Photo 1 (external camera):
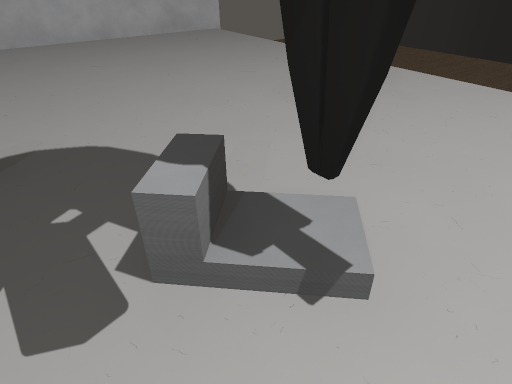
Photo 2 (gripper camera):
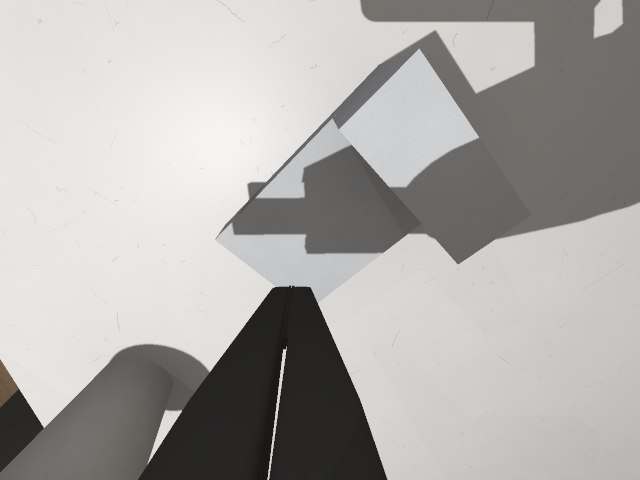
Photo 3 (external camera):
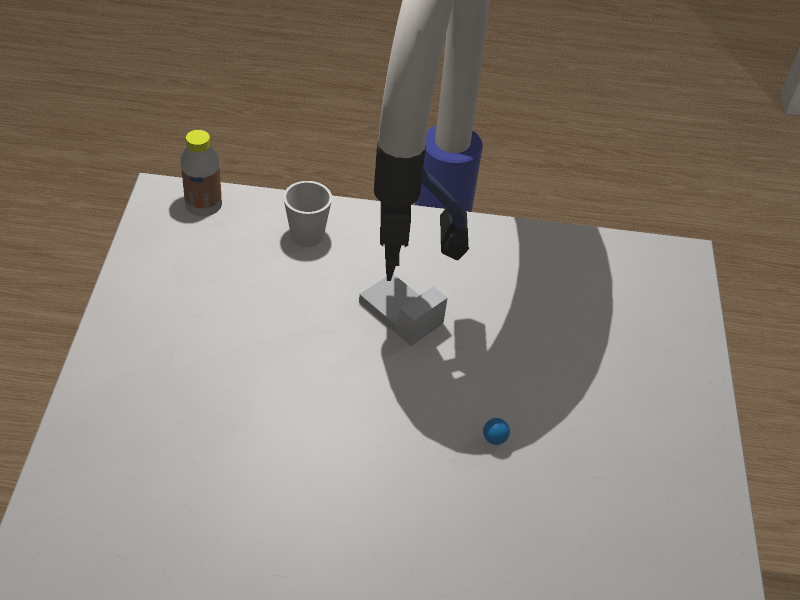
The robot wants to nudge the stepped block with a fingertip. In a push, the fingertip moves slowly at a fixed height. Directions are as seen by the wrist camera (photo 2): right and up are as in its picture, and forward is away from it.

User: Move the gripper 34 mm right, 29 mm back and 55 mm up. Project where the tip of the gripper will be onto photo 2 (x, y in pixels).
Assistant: (409, 99)

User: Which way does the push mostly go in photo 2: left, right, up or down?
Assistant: up

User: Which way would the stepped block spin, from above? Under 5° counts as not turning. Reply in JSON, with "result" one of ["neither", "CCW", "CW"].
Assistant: {"result": "CW"}

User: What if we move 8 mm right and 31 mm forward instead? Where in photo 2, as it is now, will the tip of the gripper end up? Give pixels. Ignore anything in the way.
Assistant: (314, 279)
